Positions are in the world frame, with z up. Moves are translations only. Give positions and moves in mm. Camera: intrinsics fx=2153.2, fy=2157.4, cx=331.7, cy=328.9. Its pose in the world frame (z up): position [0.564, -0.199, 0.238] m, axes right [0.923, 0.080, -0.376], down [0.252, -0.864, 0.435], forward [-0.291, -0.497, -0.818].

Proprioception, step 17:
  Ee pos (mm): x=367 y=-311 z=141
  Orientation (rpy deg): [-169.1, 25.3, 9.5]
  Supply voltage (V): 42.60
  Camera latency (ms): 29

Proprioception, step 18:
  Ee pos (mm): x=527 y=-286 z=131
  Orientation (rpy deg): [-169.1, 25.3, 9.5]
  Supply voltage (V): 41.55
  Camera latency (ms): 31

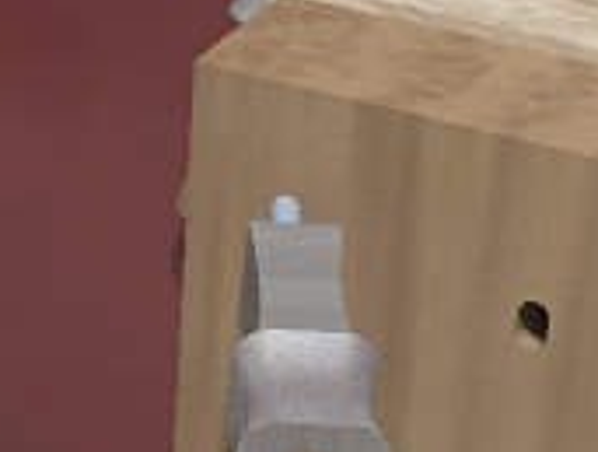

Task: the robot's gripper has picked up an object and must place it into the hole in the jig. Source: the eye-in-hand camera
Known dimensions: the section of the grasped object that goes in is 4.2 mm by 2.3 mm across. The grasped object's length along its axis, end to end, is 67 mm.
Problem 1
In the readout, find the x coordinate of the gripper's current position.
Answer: 527 mm

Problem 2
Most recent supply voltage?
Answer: 41.55 V

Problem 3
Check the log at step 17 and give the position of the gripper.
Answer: x=367 y=-311 z=141

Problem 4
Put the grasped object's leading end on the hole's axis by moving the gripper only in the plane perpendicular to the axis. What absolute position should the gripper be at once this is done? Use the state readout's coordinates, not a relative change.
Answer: x=549 y=-292 z=131
